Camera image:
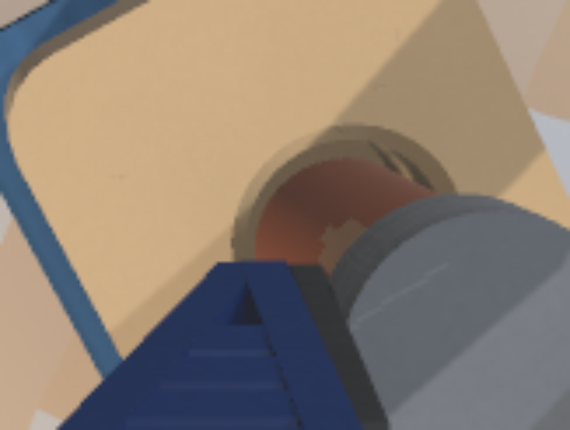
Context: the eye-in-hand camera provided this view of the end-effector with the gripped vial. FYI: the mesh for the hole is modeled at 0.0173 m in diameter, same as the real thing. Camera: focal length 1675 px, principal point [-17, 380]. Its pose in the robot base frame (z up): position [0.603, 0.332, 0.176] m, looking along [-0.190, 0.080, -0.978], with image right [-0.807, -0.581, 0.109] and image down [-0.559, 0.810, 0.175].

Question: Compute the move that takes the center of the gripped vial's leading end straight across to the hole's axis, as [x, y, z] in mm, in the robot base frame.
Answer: [-0.6, -0.6, 0.1]
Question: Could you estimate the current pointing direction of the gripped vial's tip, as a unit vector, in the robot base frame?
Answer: [-0.05, -0.11, -0.99]
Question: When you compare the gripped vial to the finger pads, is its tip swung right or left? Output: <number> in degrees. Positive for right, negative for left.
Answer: 0
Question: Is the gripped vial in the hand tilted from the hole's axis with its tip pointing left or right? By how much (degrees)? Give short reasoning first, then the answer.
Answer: Tip at [339, 243]
30 mm back along its center line: [430, 313]
If it were straight, that would be at [429, 311]
The difference has a component of 1.2 px right
At about 14.6 px/mm, that's 1.2 / 14.6 = 0.1 mm
Its back end leans asin(0.1 / 30) = 0° that way
So: 0°
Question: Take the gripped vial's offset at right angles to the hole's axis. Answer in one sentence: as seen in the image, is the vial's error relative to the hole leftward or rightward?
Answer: Its error is leftward.
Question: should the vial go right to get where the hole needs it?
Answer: yes
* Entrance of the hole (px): [348, 242]
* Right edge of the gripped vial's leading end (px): [416, 243]
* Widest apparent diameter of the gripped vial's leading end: 159 px
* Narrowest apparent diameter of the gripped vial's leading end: 150 px
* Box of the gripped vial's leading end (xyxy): [261, 166, 416, 319]
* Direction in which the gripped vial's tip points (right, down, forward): [0.00, -0.24, 0.97]
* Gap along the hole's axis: 0.2 mm
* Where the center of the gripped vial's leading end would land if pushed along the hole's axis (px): [338, 243]
